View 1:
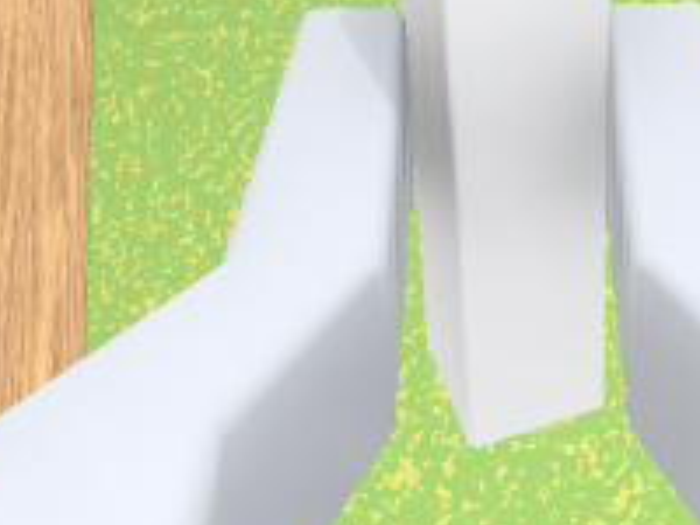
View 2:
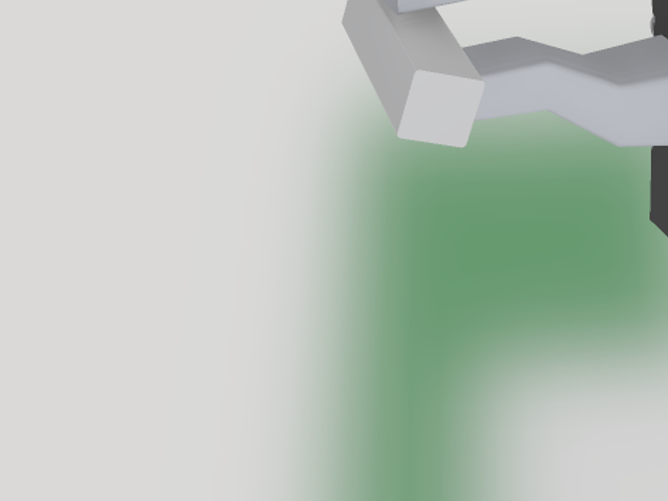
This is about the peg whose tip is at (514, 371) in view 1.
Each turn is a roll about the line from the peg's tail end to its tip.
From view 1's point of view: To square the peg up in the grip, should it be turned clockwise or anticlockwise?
clockwise

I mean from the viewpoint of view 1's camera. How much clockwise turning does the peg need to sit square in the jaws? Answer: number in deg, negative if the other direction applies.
20
